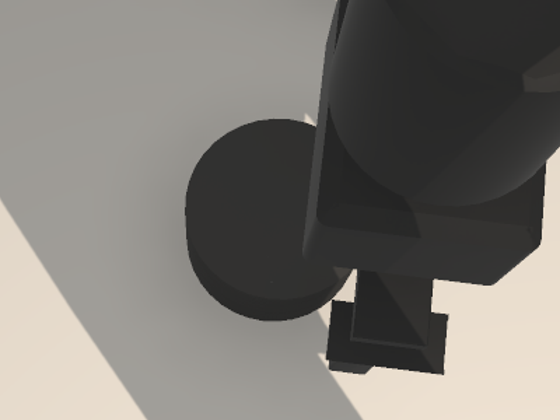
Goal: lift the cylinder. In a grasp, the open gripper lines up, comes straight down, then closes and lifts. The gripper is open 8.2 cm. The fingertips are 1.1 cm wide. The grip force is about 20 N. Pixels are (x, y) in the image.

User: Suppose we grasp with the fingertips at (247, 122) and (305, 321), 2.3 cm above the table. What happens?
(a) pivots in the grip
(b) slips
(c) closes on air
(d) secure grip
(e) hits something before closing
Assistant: d
